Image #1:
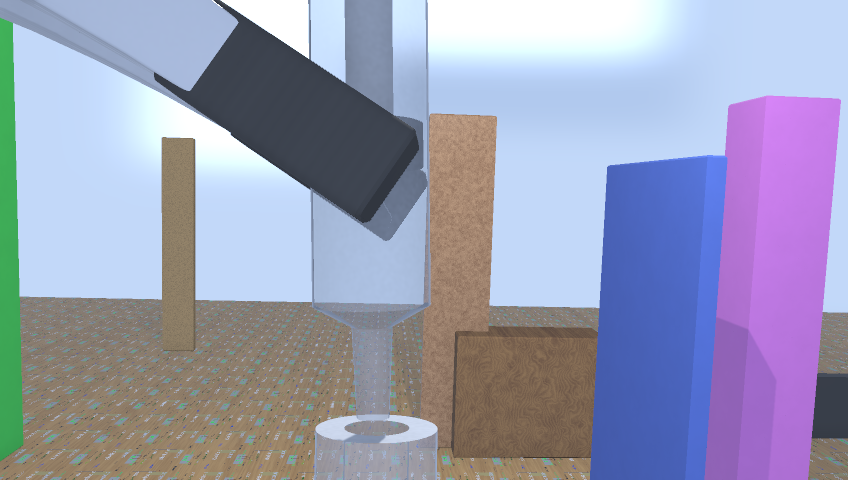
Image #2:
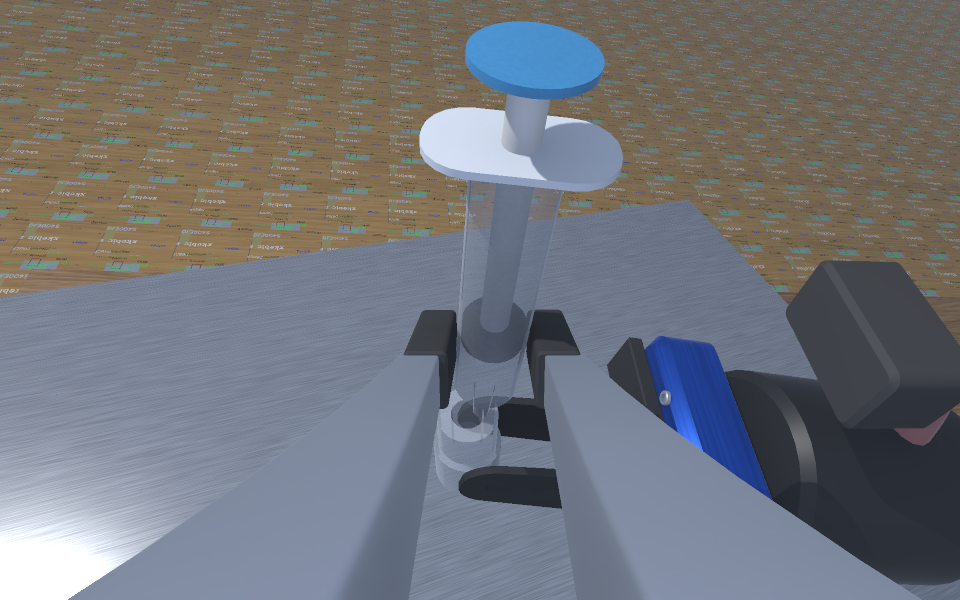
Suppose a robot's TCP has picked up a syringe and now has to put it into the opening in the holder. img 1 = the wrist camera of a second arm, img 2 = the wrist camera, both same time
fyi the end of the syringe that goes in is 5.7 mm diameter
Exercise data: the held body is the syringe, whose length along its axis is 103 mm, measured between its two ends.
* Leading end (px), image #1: (373, 416)
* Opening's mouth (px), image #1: (376, 427)
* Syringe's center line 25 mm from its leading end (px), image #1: (371, 238)
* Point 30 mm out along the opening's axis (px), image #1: (381, 222)
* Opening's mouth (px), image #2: (467, 413)
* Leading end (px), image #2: (480, 410)
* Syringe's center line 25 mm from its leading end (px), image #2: (488, 360)
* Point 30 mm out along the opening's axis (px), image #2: (467, 351)
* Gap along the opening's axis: 0.0024 m
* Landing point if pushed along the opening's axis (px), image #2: (480, 414)
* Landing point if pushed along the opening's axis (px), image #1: (372, 434)

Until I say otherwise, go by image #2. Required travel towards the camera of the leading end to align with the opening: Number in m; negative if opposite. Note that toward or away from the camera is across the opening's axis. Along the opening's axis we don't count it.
-0.0001

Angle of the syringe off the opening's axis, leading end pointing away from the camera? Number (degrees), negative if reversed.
1

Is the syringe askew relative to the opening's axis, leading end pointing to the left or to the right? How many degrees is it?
3 degrees left
